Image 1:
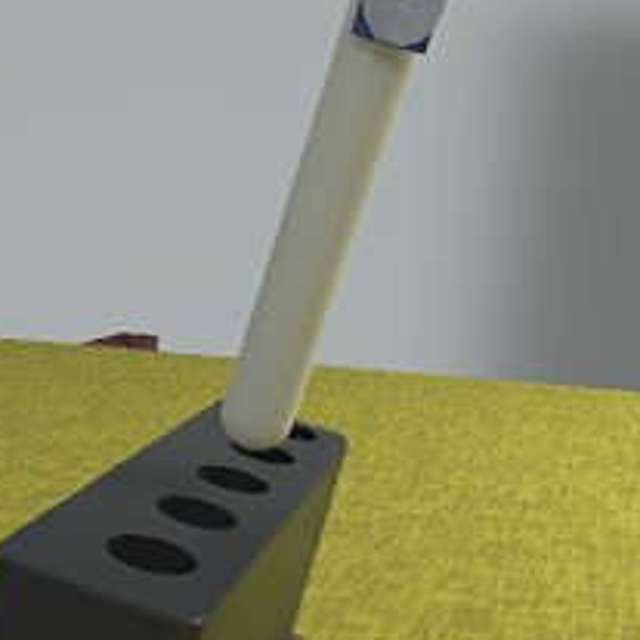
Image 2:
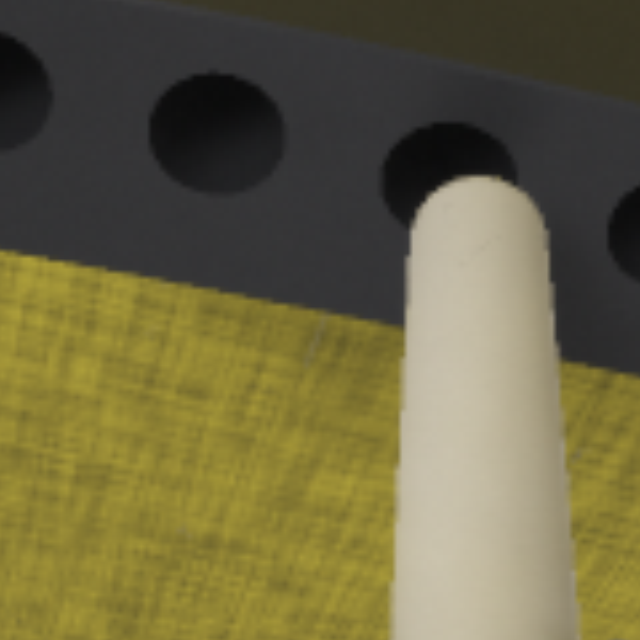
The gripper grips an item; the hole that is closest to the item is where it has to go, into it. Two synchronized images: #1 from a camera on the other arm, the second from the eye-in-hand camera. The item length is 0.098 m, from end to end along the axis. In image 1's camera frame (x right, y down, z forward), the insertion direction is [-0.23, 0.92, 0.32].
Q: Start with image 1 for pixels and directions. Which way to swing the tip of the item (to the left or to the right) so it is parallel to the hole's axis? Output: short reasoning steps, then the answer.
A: Tip at (246, 447)
50 mm back along its center line: (329, 194)
If it were straight, that would be at (315, 189)
The difference has a component of 14.8 px to the right
At about 5.5 px/mm, that's 14.8 / 5.5 = 2.7 mm
Its back end leans asin(2.7 / 50) = 3° that way, so its tip points to the left
Answer: Right

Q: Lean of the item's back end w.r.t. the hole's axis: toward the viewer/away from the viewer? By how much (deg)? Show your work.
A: If it were straight, the item would be seen about 75° from end-on
It's seen about 74° from end-on
Its back end leans 75 - 74 = 1° toward the viewer, so its tip points away from the viewer
Answer: Toward, 1 deg

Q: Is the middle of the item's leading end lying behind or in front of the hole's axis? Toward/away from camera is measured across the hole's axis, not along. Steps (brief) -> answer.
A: Image 1: tip at (246, 447), hole at (233, 479)
Image 2: tip at (478, 213), hole at (449, 183)
Let g be the gap along the axis, d the offset away from image 1's camera, and s the offset to the right in image 1
s ≈ 1.0 mm
In image 1 it looks 6.7 mm out along the axis: 0.96 g + 0.29 d = 6.7
In image 2 it looks 3.2 mm across the axis (right is positive): -1.0 d + 0.03 s = 3.2
Solving: g = 7.9 mm, d = -3.2 mm
Answer: In front
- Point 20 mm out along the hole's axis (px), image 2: (445, 280)
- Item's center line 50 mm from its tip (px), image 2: (482, 495)
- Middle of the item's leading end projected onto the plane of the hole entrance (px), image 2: (478, 176)
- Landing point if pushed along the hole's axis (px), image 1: (236, 485)

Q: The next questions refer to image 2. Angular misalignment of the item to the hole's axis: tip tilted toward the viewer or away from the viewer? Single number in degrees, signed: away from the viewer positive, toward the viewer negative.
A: +3

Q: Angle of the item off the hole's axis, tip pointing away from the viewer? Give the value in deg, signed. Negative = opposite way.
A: +3
